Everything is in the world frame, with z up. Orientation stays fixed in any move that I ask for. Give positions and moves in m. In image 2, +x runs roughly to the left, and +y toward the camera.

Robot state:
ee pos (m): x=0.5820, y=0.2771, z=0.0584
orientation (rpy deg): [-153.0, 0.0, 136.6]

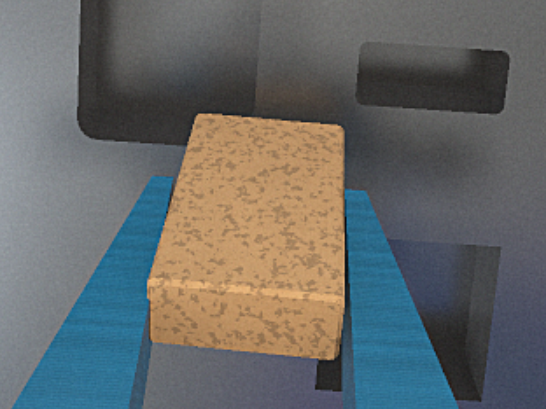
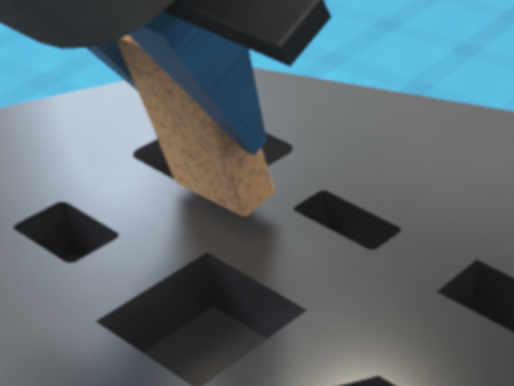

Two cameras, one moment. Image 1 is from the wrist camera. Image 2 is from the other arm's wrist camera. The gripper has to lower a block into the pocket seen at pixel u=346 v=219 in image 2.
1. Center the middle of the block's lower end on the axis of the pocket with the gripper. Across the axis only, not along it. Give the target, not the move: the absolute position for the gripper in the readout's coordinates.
x=0.5513, y=0.2872, z=0.0584
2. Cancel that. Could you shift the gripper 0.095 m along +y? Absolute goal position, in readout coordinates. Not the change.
x=0.5820, y=0.3721, z=0.0584
